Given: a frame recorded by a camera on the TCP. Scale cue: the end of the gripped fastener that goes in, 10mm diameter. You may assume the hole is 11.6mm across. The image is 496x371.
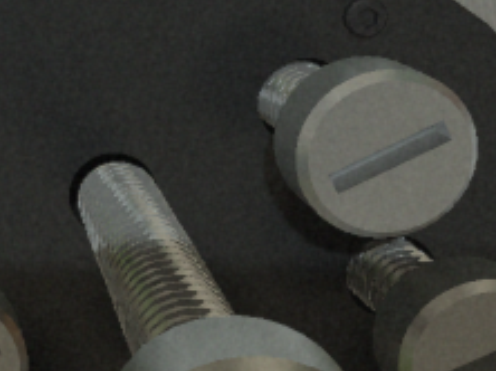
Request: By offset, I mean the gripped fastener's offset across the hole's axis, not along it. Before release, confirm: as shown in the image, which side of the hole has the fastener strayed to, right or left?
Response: Left
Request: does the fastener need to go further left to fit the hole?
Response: no
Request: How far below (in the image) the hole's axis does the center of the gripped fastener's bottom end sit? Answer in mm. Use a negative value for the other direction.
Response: -2.4
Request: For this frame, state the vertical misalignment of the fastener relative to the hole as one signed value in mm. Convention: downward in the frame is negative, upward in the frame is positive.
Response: +2.4 mm
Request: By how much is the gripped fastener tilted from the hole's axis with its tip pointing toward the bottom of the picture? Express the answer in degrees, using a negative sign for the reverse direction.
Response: 0
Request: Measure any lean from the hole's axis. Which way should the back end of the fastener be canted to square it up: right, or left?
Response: It should be canted right.
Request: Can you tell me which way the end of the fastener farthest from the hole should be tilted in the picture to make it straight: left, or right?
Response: Right
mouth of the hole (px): (113, 194)
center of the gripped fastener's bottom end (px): (117, 198)
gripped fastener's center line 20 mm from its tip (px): (145, 257)
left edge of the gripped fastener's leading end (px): (77, 196)
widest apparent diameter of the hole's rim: 89 px
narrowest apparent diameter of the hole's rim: 83 px
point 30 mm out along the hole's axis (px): (173, 285)
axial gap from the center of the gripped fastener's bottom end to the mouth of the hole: 8.6 mm
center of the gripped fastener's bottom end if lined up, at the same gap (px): (127, 217)
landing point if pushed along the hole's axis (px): (102, 177)
